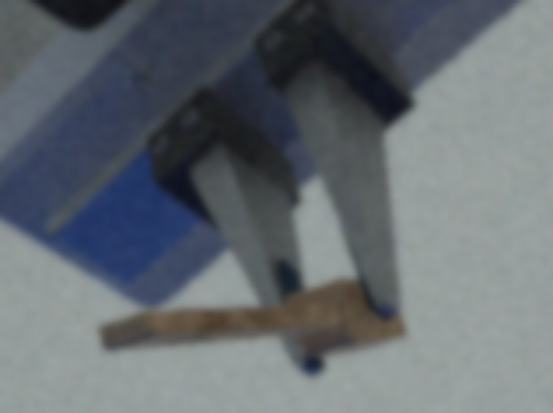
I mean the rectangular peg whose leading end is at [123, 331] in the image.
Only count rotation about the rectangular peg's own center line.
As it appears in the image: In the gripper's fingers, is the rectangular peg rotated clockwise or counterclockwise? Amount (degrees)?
Clockwise, 19°
